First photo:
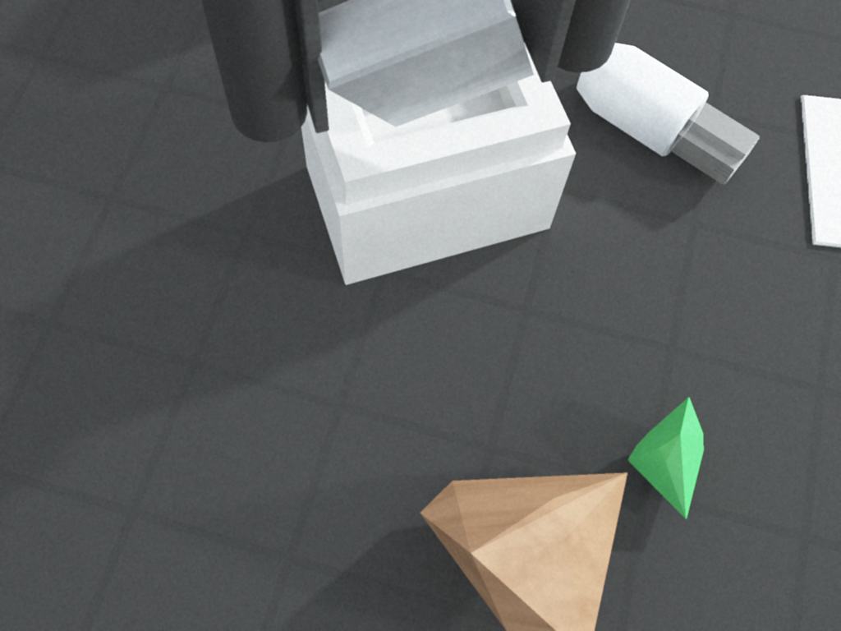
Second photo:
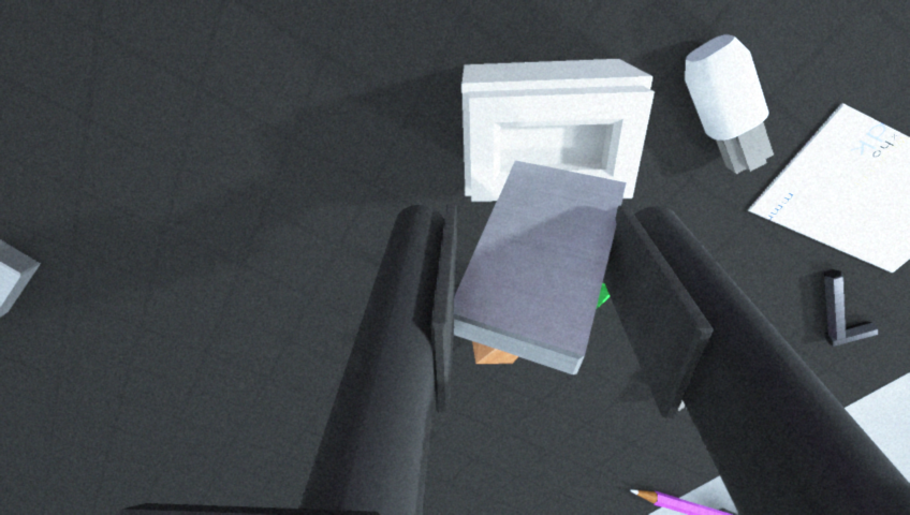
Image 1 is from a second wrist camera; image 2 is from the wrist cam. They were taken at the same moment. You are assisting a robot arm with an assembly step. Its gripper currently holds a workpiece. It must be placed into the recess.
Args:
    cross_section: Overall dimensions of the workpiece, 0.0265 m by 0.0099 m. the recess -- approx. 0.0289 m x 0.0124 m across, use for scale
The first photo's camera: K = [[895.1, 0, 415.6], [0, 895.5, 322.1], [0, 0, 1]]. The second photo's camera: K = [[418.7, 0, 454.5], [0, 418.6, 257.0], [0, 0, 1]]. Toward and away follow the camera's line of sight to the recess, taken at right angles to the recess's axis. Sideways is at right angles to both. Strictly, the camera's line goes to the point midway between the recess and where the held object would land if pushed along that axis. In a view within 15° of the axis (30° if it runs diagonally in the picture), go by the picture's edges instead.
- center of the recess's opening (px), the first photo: (436, 93)
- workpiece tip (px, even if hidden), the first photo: (455, 75)
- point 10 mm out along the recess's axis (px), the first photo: (439, 58)
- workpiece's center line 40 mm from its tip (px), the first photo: (413, 25)
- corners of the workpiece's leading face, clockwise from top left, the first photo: (384, 78), (514, 27), (529, 73), (398, 122)
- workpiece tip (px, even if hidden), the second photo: (566, 183)
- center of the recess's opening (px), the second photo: (555, 150)
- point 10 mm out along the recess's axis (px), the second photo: (562, 164)
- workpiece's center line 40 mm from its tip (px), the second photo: (519, 323)
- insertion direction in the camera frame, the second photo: [0.04, -0.55, 0.84]
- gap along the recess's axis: 10.3 mm
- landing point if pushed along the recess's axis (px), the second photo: (559, 167)
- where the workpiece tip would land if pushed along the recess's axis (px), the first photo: (451, 110)

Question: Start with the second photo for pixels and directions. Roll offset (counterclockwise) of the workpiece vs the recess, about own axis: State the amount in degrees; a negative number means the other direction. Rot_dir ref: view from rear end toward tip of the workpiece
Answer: -2

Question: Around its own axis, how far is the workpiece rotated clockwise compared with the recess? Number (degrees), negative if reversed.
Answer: +2

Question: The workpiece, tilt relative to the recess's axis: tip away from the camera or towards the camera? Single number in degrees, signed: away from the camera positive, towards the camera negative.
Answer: -11

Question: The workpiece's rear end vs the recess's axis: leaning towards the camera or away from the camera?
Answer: away

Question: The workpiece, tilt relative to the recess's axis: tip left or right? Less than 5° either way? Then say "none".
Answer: right

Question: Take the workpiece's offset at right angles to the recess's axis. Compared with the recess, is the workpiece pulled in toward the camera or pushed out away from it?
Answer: Pushed out
